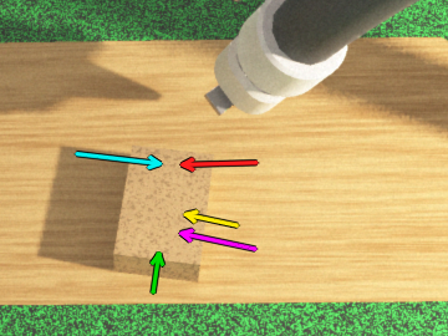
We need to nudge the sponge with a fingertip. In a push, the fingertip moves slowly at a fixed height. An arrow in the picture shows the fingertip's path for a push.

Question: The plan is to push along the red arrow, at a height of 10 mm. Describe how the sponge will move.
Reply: It slides, and turns counterclockwise by about 20° (seen from above).
